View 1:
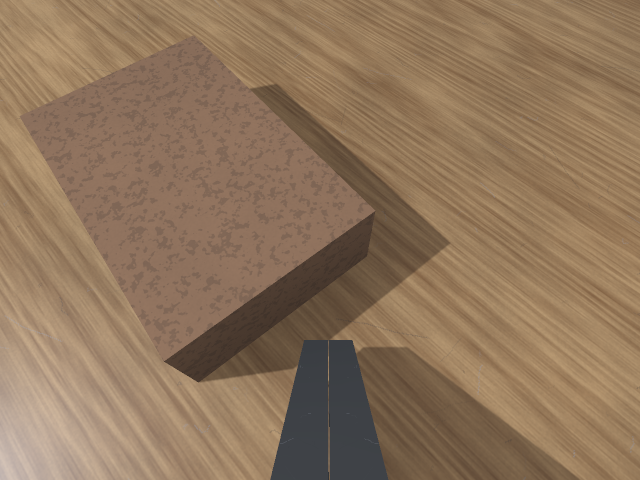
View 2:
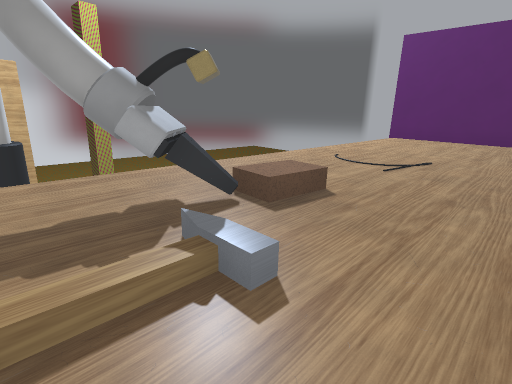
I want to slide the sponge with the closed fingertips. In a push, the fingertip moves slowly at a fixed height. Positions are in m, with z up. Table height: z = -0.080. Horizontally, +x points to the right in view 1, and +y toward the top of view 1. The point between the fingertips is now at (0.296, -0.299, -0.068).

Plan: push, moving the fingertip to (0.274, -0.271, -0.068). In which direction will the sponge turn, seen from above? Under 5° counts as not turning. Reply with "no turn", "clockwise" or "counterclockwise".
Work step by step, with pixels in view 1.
The push goes from (328, 358) to (259, 271).
In view 1, it goes mostly up.
The center of mass is at (195, 187). Projected to the push's height, it's at (198, 193).
The push's line passes through the center of mass.
Pushing up, through the center of mass, slides it with almost no turn.
Answer: no turn
